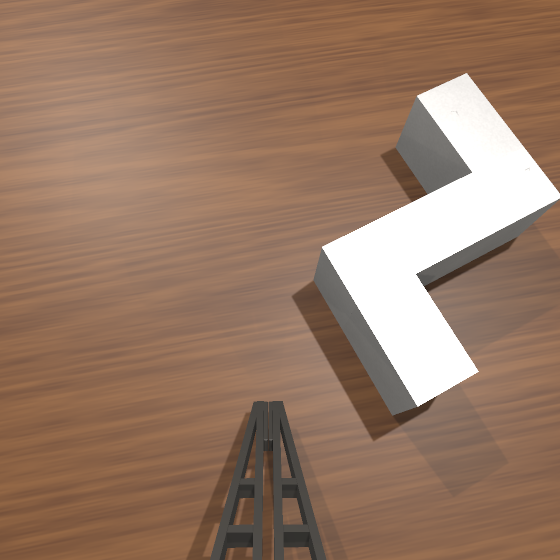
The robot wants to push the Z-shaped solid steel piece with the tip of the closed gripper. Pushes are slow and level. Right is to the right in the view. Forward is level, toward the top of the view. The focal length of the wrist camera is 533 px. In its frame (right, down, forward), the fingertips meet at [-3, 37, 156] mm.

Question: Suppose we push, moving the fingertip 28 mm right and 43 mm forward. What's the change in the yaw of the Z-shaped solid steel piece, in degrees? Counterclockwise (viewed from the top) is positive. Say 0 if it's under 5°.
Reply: -7

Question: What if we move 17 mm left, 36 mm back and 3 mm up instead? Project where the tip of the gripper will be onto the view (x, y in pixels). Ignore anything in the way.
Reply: [203, 544]

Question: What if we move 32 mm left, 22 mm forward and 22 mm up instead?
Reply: [149, 313]
